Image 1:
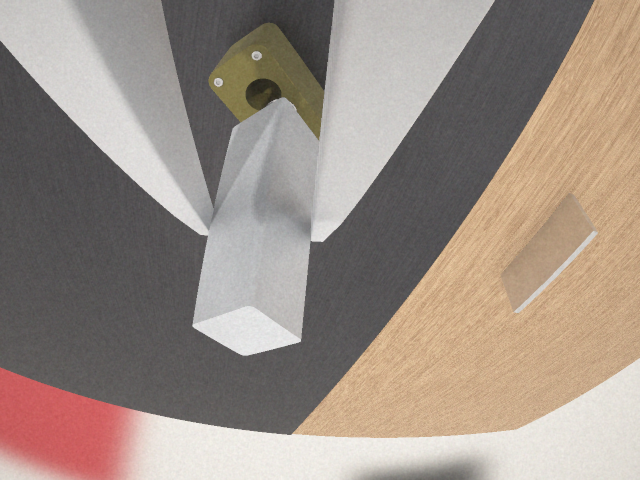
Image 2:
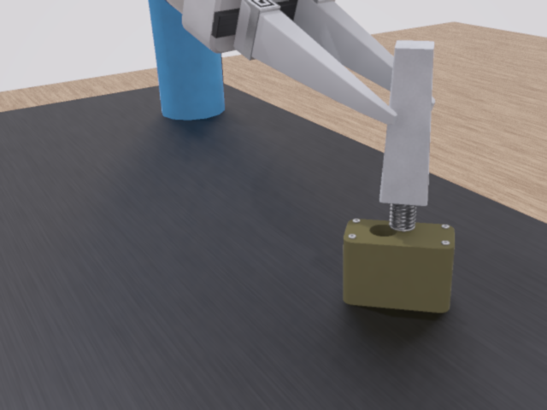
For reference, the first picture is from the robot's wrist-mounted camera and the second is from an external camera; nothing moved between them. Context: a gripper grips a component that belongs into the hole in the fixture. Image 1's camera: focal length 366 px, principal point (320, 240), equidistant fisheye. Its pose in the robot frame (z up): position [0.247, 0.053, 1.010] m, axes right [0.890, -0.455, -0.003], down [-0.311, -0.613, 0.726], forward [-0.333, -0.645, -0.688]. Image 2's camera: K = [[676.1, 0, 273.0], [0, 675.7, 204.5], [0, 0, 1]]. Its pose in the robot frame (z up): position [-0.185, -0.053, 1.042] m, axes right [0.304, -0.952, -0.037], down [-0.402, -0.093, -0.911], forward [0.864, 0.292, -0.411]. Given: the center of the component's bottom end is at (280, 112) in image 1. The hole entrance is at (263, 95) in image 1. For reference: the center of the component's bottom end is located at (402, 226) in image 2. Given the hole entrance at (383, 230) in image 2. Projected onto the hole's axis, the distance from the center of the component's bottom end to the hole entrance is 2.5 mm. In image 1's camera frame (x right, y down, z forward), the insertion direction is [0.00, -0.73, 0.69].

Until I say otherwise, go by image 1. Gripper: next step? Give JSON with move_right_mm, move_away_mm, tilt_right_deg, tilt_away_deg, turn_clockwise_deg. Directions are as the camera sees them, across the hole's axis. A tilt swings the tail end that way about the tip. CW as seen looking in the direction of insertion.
{"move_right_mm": -10.0, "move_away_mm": -5.7, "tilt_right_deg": -1, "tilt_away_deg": -1, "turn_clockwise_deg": 0}
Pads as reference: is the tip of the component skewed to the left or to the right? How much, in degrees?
0 degrees
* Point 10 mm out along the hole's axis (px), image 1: (260, 104)
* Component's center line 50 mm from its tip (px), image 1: (269, 178)
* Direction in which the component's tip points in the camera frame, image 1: [0.00, -0.74, 0.67]
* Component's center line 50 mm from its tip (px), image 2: (407, 150)
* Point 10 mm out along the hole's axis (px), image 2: (383, 215)
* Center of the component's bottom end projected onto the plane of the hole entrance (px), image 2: (401, 230)
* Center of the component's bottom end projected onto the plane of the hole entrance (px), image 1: (281, 110)
